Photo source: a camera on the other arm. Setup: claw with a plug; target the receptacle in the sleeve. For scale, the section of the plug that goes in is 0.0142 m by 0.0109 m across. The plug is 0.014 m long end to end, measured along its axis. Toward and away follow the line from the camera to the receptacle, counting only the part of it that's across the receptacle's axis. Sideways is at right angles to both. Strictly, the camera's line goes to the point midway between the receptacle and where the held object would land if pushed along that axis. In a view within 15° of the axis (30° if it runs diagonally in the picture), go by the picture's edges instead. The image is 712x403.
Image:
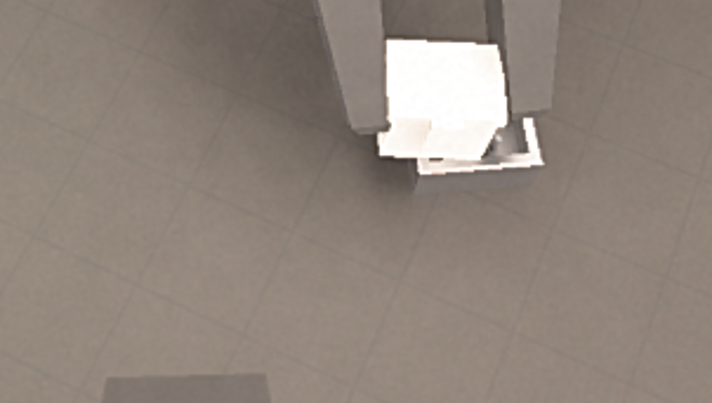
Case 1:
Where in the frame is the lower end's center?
(427, 123)
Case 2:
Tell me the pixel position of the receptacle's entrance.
(473, 122)
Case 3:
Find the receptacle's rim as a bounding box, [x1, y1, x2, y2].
[417, 83, 530, 161]
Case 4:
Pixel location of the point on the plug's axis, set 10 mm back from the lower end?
(440, 93)
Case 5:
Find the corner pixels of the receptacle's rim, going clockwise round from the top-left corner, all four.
(417, 91), (515, 83), (530, 153), (429, 161)
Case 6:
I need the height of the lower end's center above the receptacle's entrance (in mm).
1
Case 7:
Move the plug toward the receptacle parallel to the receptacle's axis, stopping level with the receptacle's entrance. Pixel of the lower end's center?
(426, 125)
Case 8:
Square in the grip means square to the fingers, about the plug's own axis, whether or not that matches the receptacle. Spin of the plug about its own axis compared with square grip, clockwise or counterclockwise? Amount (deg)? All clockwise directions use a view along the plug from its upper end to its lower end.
7° clockwise
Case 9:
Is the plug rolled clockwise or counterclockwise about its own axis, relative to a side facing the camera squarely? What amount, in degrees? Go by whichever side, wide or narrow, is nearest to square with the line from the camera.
23° counterclockwise
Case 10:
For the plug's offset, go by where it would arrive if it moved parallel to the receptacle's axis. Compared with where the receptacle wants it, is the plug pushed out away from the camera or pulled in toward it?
Pulled in
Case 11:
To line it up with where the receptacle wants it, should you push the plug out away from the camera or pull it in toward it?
Push out
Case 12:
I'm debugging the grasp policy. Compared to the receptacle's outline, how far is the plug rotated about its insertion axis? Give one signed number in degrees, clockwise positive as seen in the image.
7°
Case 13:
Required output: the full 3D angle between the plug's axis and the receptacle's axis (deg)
3
